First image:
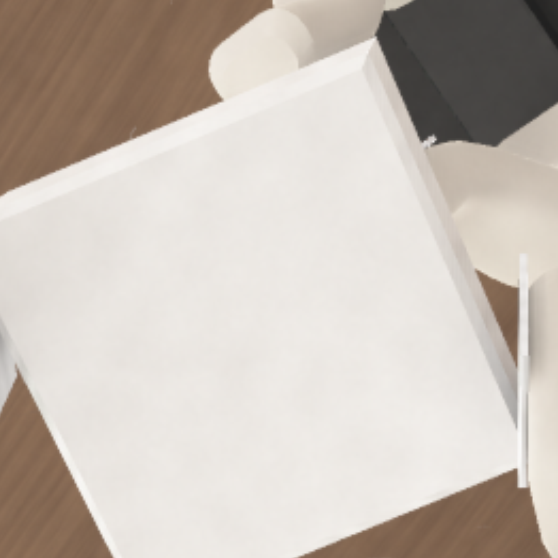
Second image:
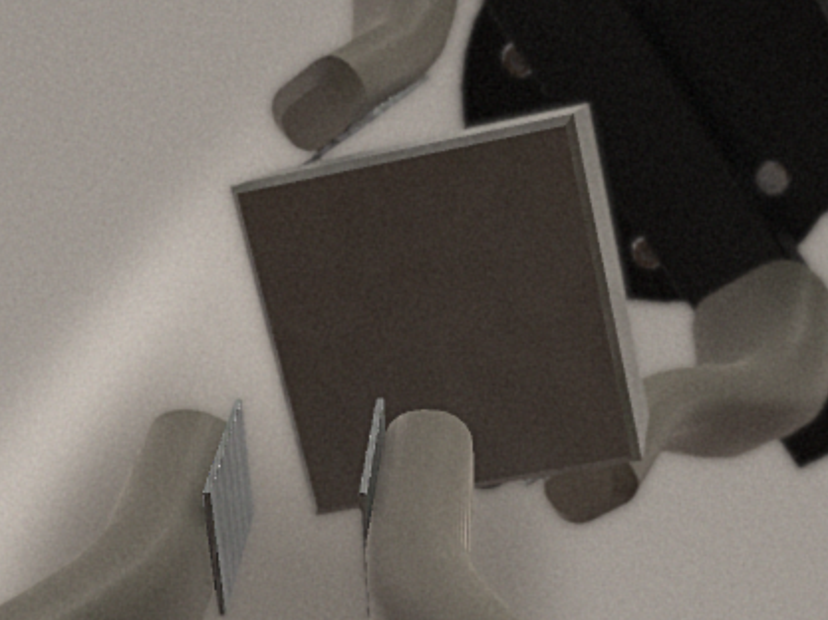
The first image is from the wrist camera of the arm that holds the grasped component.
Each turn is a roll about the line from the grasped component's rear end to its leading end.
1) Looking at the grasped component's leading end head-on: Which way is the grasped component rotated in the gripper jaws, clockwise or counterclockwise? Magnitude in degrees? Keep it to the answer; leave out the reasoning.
23 deg clockwise
